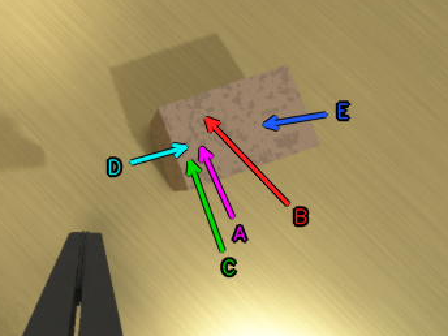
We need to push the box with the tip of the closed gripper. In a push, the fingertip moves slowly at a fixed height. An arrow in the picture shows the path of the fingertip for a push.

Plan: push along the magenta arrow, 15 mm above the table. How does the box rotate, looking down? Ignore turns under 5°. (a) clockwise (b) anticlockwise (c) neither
a
